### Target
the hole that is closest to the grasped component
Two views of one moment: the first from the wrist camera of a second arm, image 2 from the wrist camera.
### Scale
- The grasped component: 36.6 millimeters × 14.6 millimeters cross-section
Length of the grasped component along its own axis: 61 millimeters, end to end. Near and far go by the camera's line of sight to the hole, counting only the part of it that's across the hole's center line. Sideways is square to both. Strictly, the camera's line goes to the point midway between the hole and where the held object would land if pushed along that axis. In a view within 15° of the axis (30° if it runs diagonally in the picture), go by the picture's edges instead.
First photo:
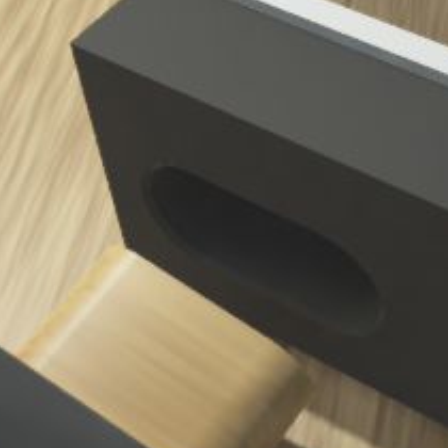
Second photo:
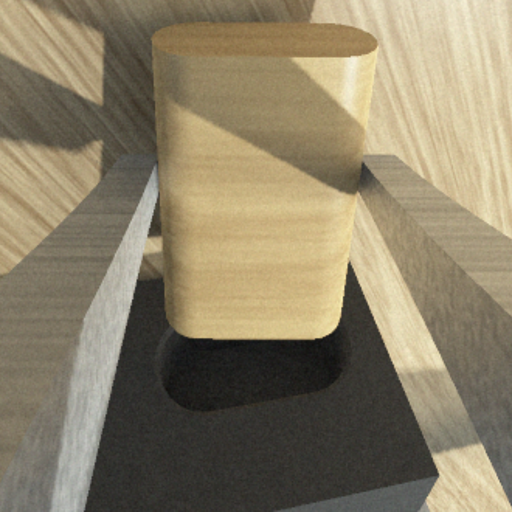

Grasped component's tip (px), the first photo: (209, 319)
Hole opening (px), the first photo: (257, 250)
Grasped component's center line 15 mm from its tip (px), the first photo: (141, 403)
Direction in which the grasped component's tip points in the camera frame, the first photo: [0.57, -0.72, 0.41]
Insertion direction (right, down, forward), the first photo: [0.55, -0.63, 0.54]
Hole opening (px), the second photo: (253, 350)
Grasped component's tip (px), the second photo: (252, 306)
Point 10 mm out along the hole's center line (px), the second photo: (255, 325)
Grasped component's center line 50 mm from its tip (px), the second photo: (261, 97)
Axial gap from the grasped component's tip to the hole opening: 12 mm
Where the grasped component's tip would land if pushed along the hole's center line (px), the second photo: (250, 337)
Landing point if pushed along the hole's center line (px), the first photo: (259, 263)
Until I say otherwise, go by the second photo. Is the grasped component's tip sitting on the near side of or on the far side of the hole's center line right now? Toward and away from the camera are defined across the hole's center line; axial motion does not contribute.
Far side
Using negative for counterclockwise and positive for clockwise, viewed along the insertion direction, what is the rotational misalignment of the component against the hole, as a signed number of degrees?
+9°
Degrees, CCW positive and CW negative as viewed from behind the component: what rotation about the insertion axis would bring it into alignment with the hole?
9°
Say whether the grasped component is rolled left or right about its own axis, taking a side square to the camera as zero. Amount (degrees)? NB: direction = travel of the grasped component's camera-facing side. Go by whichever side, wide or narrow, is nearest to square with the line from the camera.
Right, 5 degrees
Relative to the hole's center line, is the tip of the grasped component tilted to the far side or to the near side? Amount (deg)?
Near side, 9 degrees
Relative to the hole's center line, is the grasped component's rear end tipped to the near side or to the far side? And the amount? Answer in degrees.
Far side, 9 degrees
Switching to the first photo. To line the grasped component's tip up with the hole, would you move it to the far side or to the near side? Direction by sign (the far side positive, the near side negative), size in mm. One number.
-2
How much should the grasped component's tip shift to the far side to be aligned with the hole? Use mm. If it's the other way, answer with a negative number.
-2
